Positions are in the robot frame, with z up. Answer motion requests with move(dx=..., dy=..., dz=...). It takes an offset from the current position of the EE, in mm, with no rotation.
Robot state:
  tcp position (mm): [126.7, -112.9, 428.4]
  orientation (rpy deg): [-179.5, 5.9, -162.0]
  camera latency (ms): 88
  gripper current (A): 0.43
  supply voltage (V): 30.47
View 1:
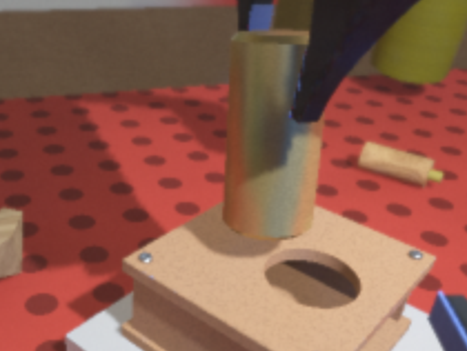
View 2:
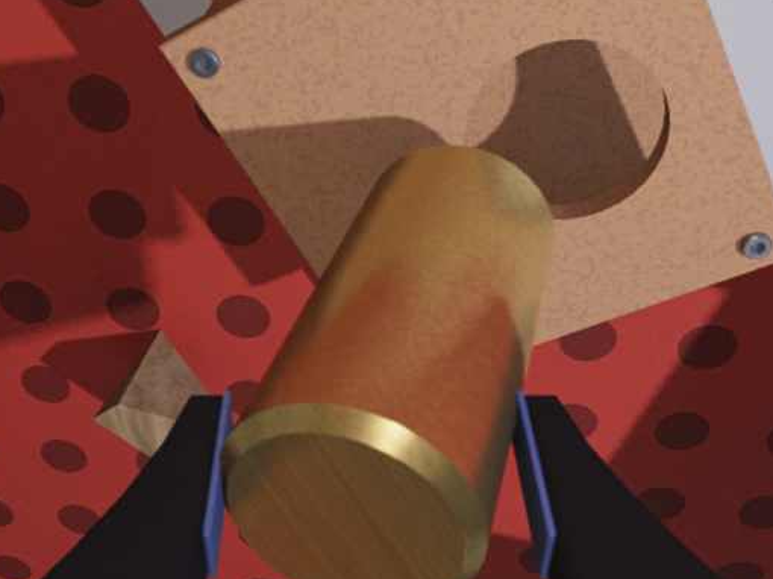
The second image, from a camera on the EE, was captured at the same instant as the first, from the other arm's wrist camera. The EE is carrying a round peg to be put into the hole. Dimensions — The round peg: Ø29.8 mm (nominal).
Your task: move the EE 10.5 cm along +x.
move(dx=105.0, dy=0.0, dz=0.0)
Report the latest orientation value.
[-179.5, 5.9, -162.0]
